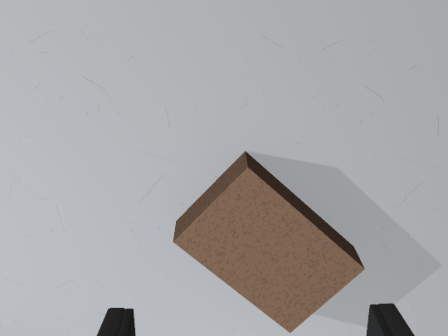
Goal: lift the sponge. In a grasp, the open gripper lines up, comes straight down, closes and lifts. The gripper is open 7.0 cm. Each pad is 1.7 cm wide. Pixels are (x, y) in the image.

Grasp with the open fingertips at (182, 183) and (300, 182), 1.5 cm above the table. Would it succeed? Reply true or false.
false
